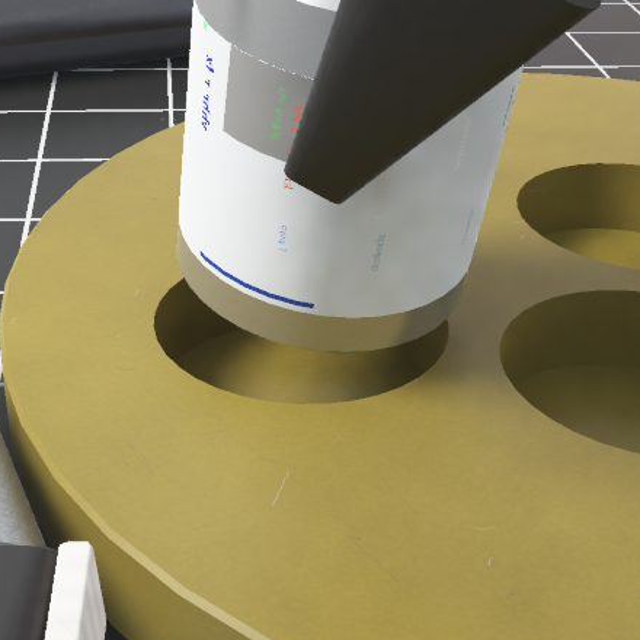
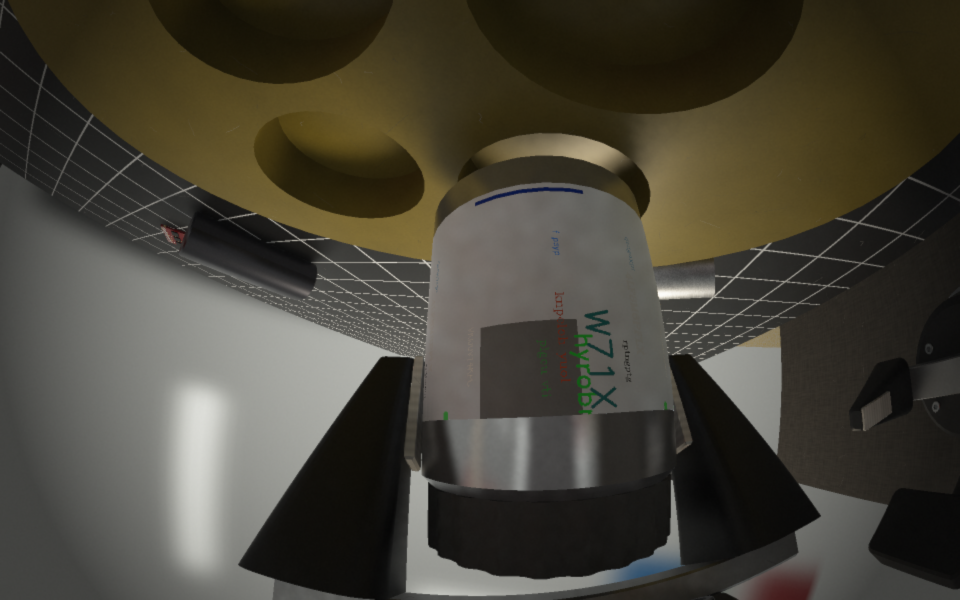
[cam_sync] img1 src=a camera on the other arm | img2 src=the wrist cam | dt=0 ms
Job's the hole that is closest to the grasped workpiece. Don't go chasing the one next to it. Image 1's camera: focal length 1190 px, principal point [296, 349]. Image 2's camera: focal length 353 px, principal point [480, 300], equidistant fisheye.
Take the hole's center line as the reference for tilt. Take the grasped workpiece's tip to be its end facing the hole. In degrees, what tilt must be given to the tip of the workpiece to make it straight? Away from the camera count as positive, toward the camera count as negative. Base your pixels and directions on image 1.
-8°
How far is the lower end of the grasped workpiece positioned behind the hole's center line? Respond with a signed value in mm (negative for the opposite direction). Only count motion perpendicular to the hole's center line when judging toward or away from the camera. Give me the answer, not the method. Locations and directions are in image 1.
+4.1
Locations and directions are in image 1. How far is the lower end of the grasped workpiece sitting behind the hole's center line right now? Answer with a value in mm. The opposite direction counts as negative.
+4.1
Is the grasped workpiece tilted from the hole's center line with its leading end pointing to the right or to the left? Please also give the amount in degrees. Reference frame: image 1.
left, 5°
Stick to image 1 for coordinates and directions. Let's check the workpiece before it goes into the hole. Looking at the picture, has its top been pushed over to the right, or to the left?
Right
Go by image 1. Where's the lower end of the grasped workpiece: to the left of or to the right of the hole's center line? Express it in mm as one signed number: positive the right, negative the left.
+2.9
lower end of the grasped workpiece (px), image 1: [319, 265]
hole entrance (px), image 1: [301, 319]
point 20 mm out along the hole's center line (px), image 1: [305, 219]
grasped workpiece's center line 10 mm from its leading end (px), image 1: [327, 219]
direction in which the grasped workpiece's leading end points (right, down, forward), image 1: [-0.12, 0.75, 0.65]
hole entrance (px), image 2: [553, 200]
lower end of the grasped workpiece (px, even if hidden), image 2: [536, 221]
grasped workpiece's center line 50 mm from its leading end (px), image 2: [548, 427]
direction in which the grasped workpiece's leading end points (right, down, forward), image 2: [0.01, -0.93, 0.38]
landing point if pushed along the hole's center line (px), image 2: [538, 193]
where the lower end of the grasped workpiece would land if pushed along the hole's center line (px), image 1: [317, 308]
